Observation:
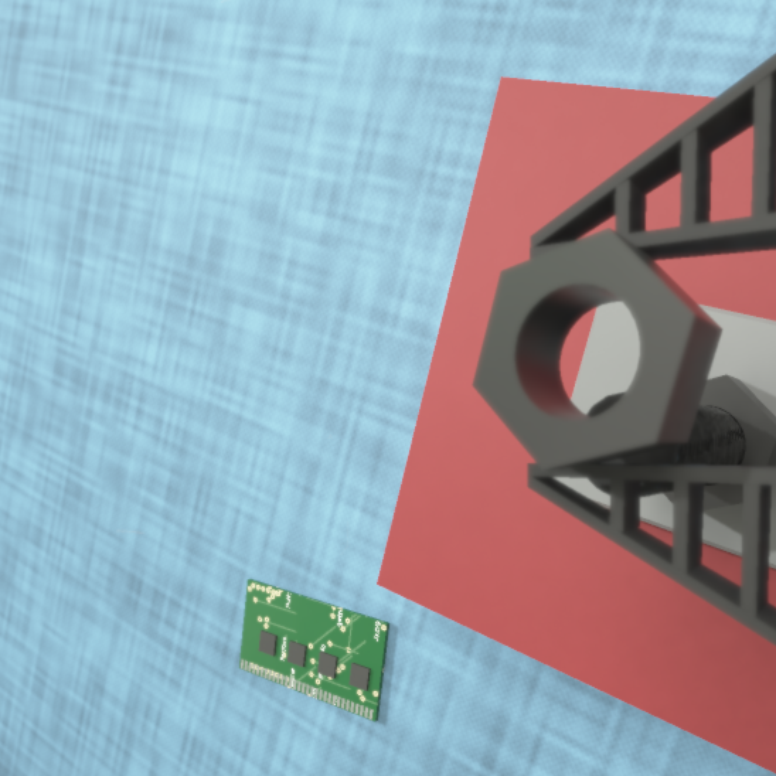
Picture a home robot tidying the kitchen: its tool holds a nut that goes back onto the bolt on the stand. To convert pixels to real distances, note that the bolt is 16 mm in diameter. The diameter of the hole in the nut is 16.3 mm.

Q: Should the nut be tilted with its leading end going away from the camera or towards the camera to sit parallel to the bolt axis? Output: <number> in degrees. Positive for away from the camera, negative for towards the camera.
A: +1

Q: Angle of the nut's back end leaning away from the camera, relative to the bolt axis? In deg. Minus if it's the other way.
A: +1
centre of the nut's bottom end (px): (614, 362)
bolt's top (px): (625, 445)
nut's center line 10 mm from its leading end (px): (586, 355)
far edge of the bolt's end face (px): (579, 437)
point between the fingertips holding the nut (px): (537, 364)
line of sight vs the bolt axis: 18°
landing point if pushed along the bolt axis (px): (630, 367)
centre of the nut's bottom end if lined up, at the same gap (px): (609, 445)
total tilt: 1°
